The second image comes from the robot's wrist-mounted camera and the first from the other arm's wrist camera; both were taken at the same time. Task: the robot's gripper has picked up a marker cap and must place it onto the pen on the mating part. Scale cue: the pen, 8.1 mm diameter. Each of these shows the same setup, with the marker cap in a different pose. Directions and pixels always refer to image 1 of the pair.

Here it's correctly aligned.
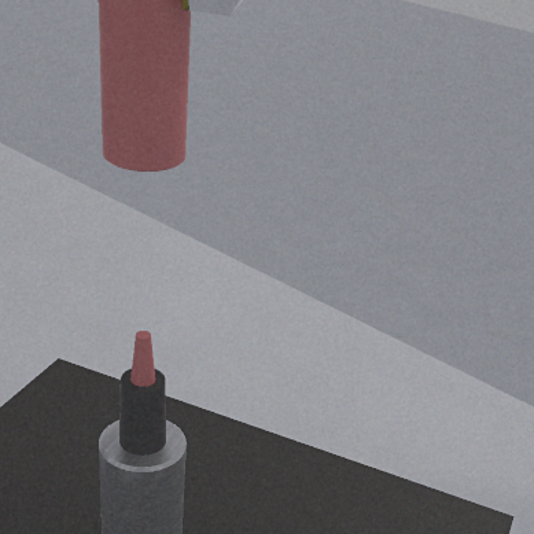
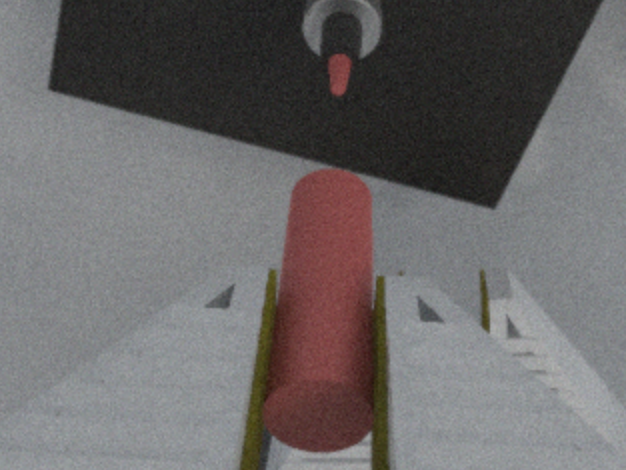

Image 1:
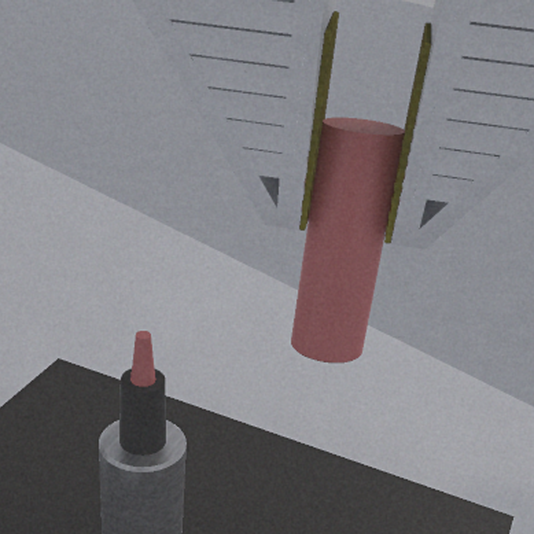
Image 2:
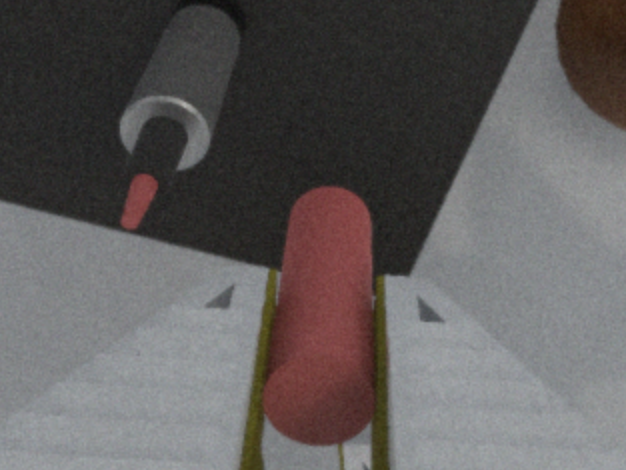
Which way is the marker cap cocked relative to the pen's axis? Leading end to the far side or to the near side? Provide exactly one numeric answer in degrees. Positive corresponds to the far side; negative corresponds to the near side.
-9
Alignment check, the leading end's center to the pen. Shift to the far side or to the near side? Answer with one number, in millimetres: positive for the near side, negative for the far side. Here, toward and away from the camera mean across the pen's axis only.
-0.8
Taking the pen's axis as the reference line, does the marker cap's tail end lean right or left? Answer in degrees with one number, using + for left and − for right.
-1
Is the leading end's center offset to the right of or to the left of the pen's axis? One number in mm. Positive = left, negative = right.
-28.6
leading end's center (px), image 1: (326, 347)
